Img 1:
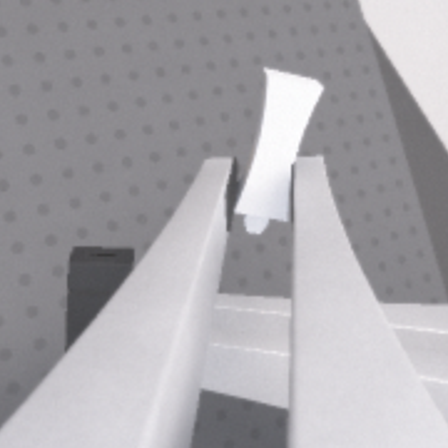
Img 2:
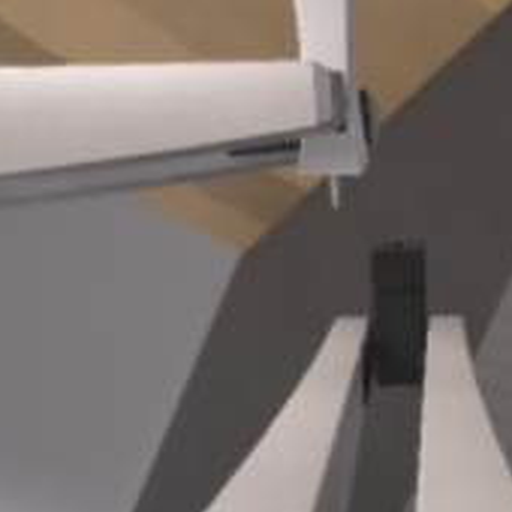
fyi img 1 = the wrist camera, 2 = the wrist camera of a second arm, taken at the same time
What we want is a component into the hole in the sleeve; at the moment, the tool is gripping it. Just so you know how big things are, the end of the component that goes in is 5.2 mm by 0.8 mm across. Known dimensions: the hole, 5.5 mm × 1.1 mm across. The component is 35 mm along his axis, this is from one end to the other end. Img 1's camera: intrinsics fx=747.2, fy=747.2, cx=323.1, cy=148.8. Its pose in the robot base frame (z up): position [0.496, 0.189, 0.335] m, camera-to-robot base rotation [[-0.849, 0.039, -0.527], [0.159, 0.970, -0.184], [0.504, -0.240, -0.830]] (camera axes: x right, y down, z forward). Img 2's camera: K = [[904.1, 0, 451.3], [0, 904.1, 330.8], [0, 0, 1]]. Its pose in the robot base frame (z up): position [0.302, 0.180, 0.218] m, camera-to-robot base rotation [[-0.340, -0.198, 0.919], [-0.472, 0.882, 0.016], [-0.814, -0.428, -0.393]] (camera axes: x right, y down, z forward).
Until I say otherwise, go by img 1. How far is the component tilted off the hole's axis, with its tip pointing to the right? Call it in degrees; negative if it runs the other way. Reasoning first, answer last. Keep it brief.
Tip at (253,232)
30 mm back along its center line: (287,99)
If it were straight, that would be at (267,96)
The difference has a component of 20.2 px to the right
At about 4.85 px/mm, that's 20.2 / 4.85 = 4.2 mm
Its rear end leans asin(4.2 / 30) = 8° that way, so its tip points to the left
=> -8

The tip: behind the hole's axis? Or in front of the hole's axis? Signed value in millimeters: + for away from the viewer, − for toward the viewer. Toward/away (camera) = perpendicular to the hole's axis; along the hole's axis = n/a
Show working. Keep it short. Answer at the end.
Img 1: tip at (253,232), hole at (102,254)
Img 2: tip at (337,205), hole at (398,244)
Let g be the gap along the axis, d the offset away from img 1's camera, and s the offset to the right in img 1
s ≈ 31.6 mm
In img 1 it looks 5.0 mm out along the axis: 0.91 g + 0.42 d - 0.04 s = 5.0
In img 2 it looks -8.2 mm across the axis (right is positive): 0.99 d - 0.1 s = -8.2
Solving: g = 9.2 mm, d = -5.1 mm
=> -5.1
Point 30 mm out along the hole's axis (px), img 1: (108,121)
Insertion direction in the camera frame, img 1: [-0.12, 0.96, 0.27]
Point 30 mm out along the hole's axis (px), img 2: (393,64)
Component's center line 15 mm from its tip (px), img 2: (330,93)
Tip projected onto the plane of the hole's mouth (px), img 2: (339,272)
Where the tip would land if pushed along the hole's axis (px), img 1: (249,271)

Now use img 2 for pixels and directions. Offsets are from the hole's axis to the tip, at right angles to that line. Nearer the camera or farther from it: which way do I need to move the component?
Farther from it.

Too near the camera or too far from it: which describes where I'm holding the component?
Too near the camera.
